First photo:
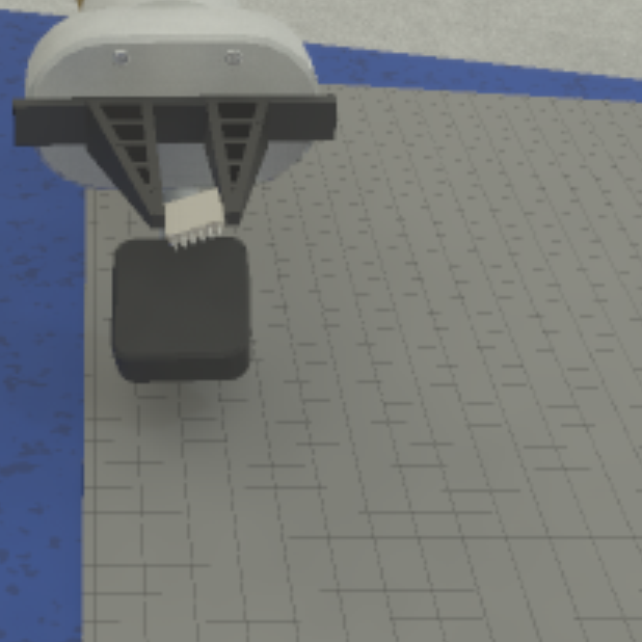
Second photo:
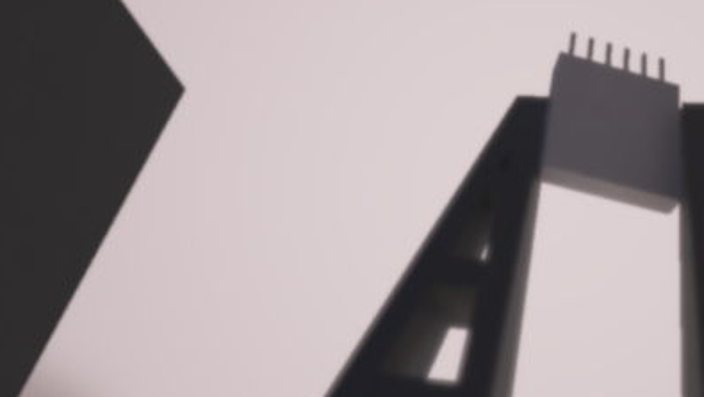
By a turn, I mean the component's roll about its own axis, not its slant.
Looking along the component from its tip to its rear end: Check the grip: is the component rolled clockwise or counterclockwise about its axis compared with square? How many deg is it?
Counterclockwise, 18 deg
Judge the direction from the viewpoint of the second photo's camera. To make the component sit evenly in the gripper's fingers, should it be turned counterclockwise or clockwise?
Counterclockwise
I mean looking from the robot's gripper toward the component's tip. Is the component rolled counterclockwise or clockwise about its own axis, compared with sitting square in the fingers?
Clockwise
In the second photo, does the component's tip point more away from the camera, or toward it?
Away
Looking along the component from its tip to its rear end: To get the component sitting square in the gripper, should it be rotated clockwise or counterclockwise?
Clockwise
